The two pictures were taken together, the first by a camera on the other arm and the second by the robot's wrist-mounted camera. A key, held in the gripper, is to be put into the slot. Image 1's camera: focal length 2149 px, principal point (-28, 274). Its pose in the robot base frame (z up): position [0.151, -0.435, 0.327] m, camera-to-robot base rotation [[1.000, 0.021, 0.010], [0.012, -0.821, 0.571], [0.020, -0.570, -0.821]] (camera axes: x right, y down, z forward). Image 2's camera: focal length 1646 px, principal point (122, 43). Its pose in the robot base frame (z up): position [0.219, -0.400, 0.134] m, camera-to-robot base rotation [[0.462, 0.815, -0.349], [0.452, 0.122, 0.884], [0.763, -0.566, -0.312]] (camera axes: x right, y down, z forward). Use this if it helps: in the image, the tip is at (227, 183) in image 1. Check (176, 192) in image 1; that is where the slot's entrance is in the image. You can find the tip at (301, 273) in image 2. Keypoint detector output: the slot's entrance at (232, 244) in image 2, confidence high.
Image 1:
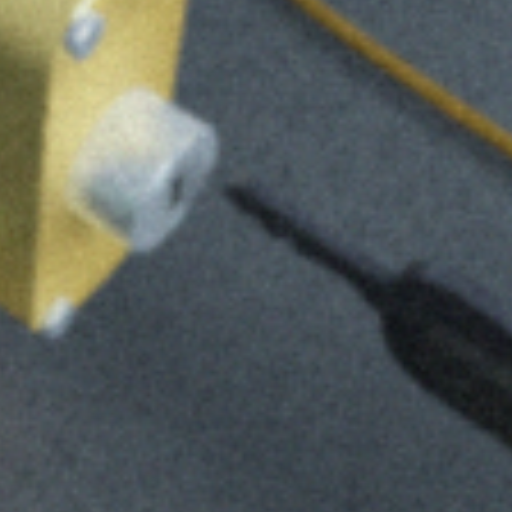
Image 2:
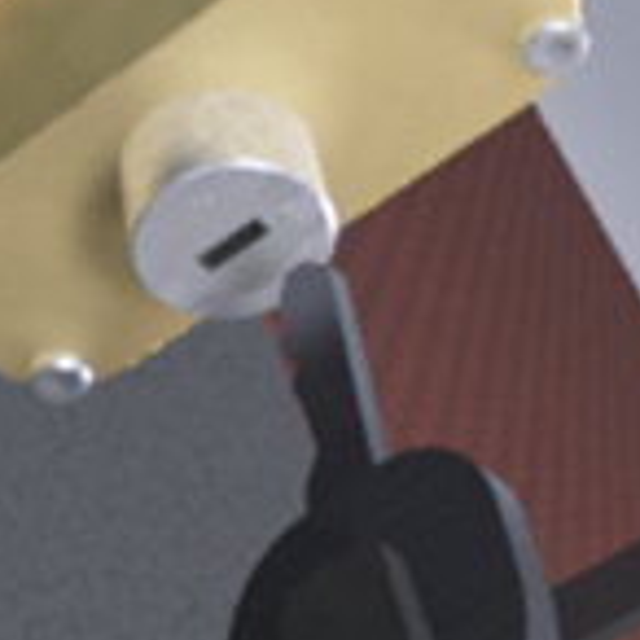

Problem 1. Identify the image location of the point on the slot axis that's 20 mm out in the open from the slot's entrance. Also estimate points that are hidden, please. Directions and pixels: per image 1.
(291, 264)
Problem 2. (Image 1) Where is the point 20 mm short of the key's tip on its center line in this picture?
(342, 262)
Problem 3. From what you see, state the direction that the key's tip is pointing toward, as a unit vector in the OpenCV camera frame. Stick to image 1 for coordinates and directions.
[-0.75, -0.56, 0.36]
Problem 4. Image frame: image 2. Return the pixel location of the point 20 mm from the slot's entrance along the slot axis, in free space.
(263, 393)
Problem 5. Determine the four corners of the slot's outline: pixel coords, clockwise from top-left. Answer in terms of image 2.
(193, 258), (256, 215), (272, 230), (209, 273)
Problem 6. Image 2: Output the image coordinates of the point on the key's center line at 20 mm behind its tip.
(333, 426)
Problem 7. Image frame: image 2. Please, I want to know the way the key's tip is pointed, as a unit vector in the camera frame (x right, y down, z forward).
[-0.05, -0.54, 0.84]
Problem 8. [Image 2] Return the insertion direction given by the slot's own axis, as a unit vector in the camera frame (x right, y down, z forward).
[-0.08, -0.56, 0.82]
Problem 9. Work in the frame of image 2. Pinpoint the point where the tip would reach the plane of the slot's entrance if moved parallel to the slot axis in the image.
(290, 226)
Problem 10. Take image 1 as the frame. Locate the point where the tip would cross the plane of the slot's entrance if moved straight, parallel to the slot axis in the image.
(188, 159)
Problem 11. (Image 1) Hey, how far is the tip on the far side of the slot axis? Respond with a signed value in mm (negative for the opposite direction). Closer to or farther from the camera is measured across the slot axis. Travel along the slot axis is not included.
-3.4
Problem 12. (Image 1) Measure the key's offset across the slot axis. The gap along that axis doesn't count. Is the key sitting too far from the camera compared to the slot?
No
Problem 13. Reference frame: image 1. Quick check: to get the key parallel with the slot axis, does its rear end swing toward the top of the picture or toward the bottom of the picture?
Up
